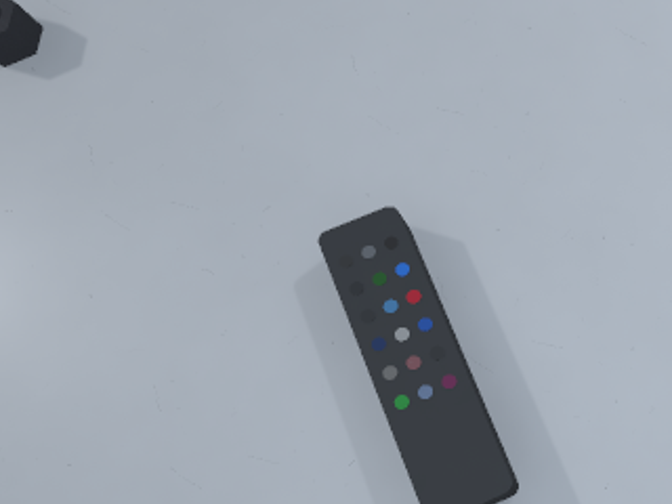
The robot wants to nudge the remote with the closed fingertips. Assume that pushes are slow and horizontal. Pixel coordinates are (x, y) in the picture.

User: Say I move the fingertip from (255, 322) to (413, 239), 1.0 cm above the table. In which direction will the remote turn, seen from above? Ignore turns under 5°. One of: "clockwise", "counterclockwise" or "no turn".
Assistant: clockwise

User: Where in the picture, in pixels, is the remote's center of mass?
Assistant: (416, 361)

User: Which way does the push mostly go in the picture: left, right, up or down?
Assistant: right
